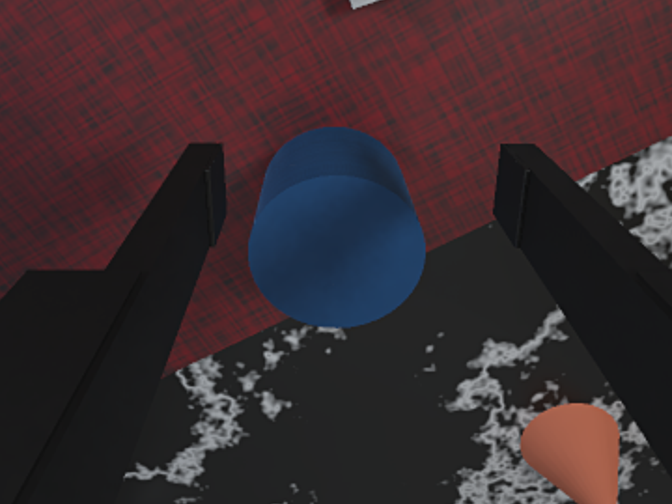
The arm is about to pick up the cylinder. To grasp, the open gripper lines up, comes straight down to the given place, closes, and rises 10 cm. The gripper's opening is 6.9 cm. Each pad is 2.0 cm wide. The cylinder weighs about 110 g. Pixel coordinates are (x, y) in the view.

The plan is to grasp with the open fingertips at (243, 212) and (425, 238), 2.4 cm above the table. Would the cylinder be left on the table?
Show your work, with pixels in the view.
Way in: clear.
The fingers overlap it by 1.8 cm from their tips.
Width at the pads: 5.9 cm
Once gripped, the pads press on it head-on.
Weight: about 110 g
Center of mass: (334, 220), 0.0 cm horizontally from the middle of where it's gripped
The pads can hold that.
Answer: No
